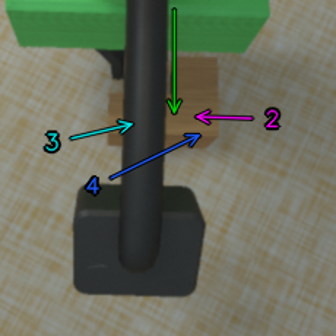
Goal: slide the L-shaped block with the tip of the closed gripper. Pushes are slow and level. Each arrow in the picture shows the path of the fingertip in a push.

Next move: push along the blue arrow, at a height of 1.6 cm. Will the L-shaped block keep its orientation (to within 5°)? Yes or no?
No
